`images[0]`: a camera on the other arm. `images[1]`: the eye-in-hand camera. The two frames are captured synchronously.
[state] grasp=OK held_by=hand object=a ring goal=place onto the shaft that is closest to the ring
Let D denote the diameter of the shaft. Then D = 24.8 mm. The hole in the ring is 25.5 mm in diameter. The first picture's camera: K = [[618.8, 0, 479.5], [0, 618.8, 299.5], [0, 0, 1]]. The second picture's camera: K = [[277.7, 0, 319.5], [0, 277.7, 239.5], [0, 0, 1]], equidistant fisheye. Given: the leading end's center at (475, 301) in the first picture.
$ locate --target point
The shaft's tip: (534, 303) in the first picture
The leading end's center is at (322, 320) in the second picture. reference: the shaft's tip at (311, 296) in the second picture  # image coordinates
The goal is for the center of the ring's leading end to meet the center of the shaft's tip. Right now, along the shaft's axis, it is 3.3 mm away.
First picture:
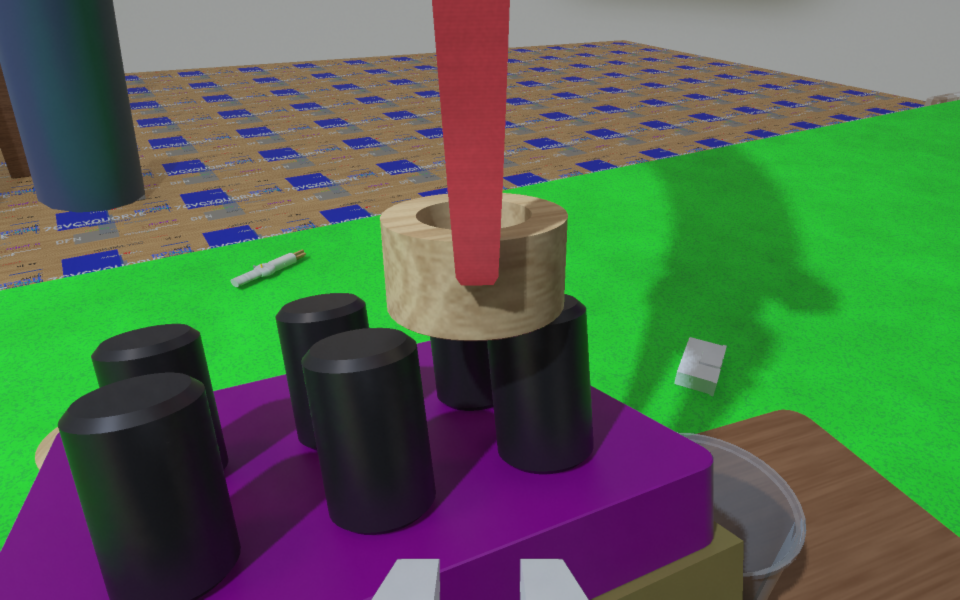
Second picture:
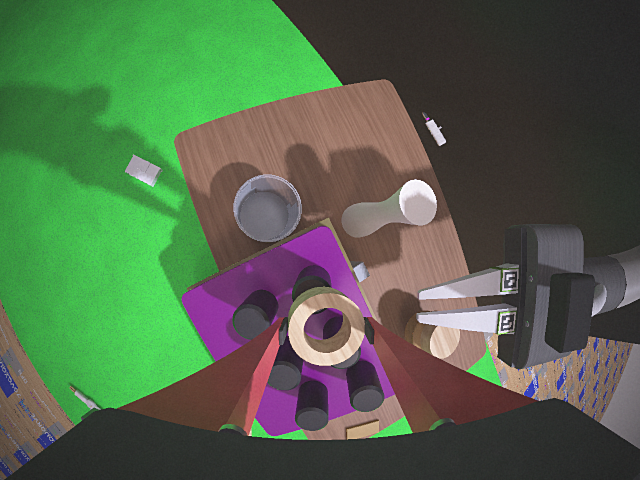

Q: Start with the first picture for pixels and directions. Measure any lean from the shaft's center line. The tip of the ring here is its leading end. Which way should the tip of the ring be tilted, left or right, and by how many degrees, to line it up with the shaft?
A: Right, 5 degrees
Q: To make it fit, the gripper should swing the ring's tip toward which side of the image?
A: Right
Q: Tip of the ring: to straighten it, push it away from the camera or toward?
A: Toward
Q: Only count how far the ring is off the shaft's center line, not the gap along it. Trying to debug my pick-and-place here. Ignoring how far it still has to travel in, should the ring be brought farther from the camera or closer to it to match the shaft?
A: Farther
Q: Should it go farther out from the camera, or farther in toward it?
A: Farther out from the camera, 6 mm.
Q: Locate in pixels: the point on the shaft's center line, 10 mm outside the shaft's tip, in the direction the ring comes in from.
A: (531, 263)
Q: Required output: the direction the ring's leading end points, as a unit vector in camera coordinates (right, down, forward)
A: [0.01, 0.92, 0.39]
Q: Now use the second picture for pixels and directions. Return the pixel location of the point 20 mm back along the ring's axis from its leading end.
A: (327, 330)
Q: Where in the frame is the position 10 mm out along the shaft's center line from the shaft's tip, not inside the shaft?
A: (311, 301)
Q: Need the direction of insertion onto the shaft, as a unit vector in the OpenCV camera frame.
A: [0.01, -0.08, 1.00]
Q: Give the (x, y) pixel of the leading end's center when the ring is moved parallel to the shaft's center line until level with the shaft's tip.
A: (322, 318)
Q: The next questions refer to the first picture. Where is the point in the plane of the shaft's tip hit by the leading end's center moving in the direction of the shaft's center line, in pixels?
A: (476, 315)
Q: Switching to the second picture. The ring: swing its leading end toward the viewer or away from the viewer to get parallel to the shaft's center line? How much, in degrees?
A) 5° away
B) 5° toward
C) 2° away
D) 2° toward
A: B
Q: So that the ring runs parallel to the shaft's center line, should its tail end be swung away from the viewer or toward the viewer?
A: Away
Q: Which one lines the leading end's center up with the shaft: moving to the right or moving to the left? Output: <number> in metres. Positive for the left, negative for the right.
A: 0.007
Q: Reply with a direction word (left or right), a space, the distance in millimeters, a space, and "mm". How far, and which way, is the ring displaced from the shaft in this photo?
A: right 7 mm
